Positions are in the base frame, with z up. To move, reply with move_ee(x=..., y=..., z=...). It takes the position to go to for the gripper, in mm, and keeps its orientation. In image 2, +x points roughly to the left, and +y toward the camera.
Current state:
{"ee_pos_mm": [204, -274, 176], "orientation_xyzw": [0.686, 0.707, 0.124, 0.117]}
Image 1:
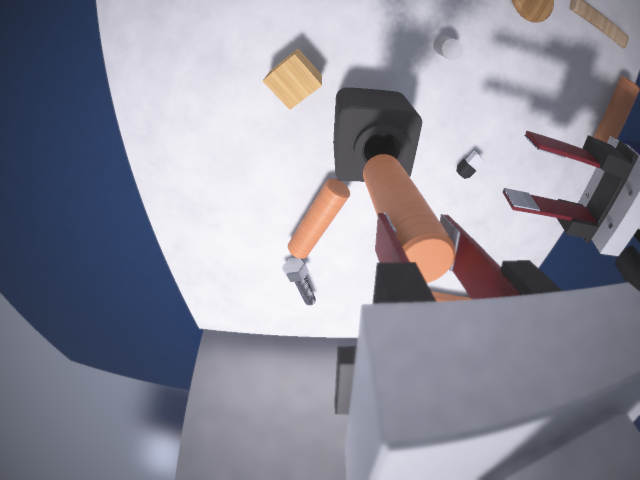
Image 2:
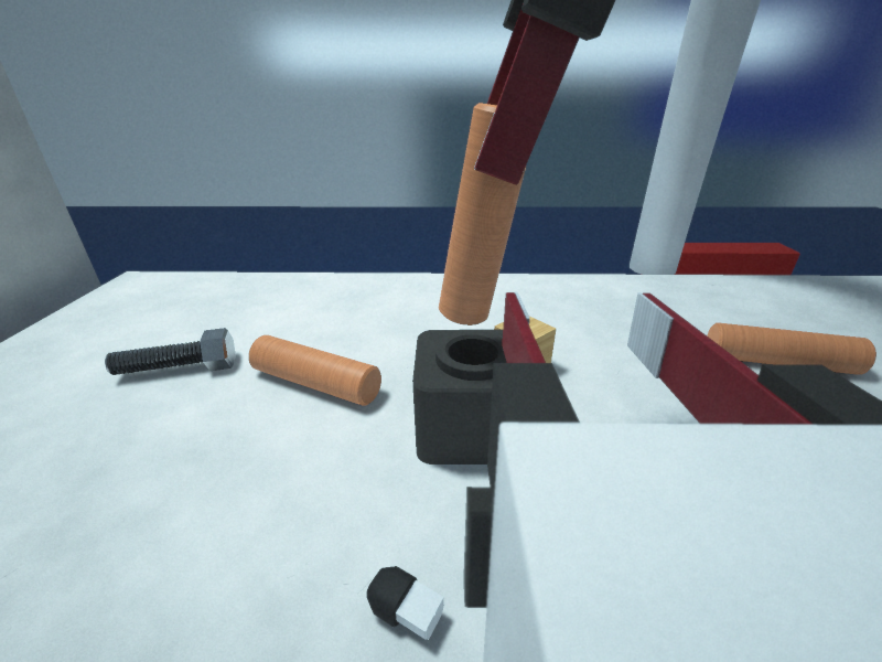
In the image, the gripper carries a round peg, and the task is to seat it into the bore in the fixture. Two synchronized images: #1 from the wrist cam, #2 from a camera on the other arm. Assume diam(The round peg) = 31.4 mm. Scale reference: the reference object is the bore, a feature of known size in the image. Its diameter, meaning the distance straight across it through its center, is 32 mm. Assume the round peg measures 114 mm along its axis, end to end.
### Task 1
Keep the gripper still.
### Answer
move_ee(x=204, y=-274, z=176)
